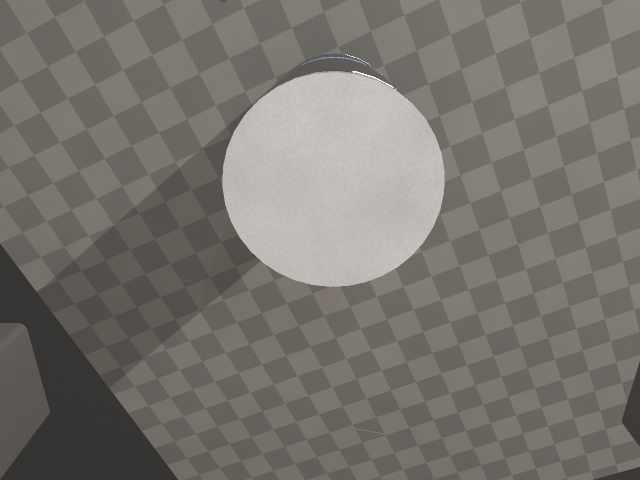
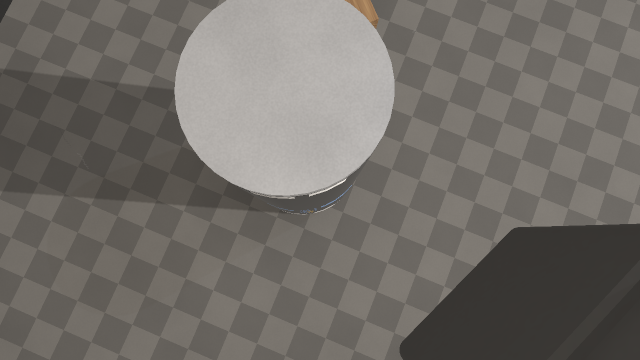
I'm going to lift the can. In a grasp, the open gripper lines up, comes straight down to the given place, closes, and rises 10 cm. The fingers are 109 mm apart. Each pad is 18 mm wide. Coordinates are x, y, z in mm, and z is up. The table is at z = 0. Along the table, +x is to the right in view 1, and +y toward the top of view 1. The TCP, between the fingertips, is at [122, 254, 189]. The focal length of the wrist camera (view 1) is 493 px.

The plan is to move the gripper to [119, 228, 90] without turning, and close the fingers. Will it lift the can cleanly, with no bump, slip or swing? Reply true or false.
false

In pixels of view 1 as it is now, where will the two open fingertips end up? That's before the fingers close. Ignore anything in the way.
[186, 264] and [465, 266]

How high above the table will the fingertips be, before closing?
90 mm

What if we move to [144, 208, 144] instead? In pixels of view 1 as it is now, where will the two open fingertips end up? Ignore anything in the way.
[225, 404] and [586, 409]
